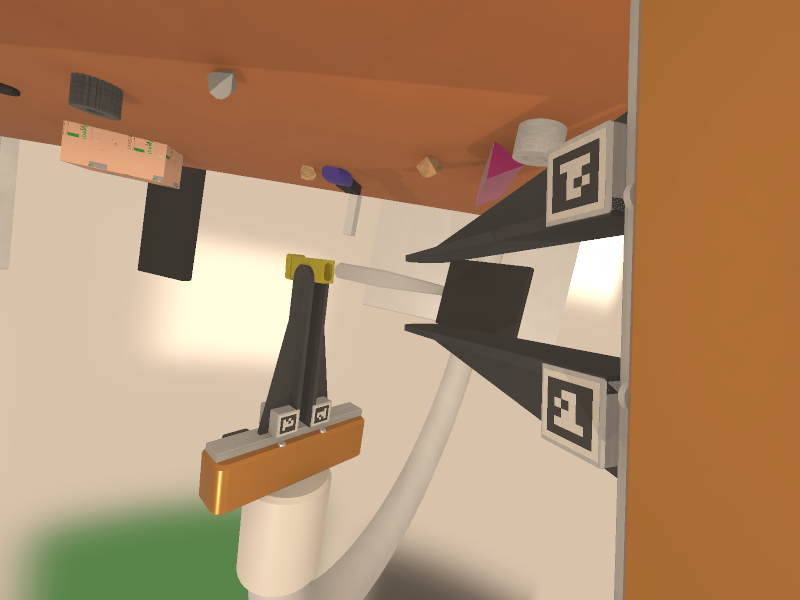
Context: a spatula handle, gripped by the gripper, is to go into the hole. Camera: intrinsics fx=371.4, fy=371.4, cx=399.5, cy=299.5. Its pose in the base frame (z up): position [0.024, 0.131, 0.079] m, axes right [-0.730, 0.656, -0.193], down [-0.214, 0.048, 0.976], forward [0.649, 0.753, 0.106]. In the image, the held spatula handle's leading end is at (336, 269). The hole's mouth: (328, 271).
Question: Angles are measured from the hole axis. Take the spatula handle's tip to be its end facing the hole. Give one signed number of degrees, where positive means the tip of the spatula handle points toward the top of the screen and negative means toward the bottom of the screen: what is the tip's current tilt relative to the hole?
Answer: 1.8
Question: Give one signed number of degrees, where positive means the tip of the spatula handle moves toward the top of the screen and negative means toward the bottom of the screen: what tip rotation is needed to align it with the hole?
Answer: -1.8
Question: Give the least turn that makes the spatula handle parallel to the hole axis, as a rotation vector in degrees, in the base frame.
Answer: [0, -2, -6]
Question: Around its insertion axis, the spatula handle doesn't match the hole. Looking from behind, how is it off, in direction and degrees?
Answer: Clockwise by 10.1°
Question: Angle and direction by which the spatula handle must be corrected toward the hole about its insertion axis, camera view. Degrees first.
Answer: 10.1° counterclockwise
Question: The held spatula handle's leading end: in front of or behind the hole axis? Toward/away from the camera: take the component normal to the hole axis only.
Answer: in front
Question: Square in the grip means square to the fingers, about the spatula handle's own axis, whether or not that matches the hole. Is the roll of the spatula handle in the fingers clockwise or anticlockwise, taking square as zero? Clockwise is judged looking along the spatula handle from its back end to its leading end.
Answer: clockwise
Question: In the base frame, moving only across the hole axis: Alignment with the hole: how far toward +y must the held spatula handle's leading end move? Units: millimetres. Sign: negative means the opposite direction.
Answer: 3
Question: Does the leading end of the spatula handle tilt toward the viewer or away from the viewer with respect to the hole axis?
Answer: away
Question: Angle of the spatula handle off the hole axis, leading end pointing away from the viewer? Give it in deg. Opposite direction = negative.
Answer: 6.3
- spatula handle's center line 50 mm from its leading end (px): (386, 279)
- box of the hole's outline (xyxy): [323, 262, 332, 281]
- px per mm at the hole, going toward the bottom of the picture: 1.5
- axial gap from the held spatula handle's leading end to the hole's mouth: 12 mm
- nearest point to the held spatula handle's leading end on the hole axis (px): (339, 273)
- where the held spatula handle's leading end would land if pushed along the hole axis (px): (325, 268)
